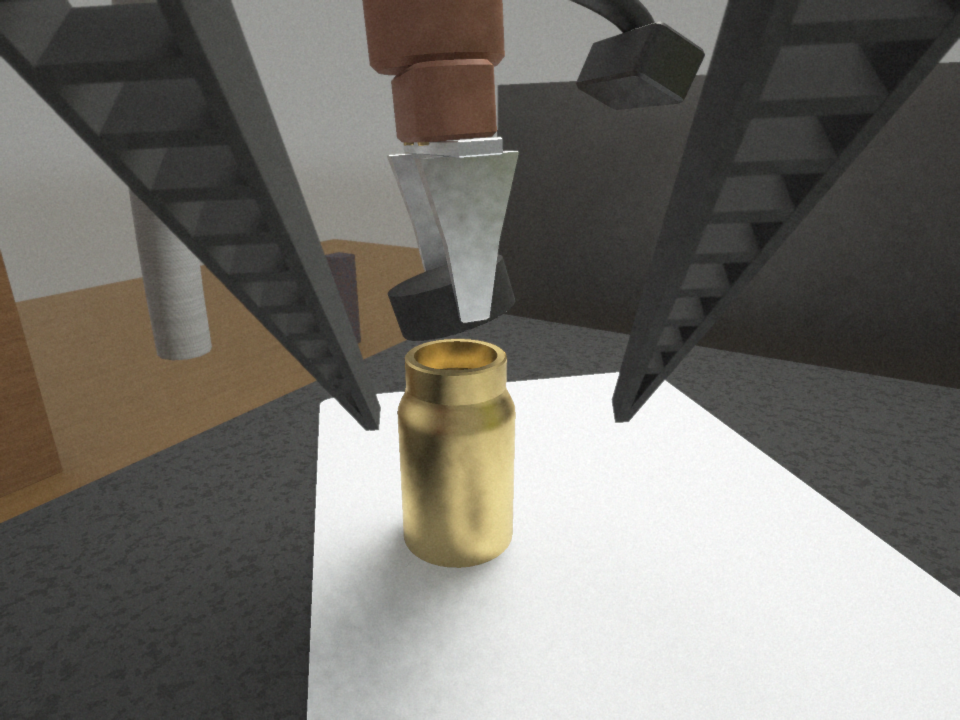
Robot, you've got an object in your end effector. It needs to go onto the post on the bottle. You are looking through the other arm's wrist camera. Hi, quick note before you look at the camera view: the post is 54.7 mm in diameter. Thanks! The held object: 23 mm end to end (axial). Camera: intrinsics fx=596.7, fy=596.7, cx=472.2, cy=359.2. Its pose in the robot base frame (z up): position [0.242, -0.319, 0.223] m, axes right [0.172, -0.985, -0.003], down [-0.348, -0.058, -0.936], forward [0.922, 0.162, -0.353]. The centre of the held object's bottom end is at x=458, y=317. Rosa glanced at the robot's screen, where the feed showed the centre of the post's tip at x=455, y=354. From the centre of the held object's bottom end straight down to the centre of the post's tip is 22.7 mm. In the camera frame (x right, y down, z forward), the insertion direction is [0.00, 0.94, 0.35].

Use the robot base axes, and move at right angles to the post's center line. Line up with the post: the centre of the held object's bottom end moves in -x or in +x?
+x
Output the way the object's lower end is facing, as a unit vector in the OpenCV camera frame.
[0.30, 0.90, 0.31]
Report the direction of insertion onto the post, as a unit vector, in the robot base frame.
[0.00, 0.00, -1.00]
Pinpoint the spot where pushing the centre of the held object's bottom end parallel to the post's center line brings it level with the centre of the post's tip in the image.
x=459, y=358
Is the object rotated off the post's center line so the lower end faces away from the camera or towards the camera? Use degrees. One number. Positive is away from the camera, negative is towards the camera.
-2
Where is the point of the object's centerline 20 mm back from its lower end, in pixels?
x=446, y=280
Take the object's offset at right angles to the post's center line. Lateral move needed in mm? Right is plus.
-1.8 mm
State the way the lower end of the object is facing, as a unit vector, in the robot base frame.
[0.02, -0.29, -0.96]
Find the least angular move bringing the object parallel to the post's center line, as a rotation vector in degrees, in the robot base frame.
[17, 1, 0]
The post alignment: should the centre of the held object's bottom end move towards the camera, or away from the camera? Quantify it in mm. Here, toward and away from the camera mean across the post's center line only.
away, 6.2 mm
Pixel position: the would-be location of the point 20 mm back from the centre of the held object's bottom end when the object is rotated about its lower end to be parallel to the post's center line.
x=458, y=278
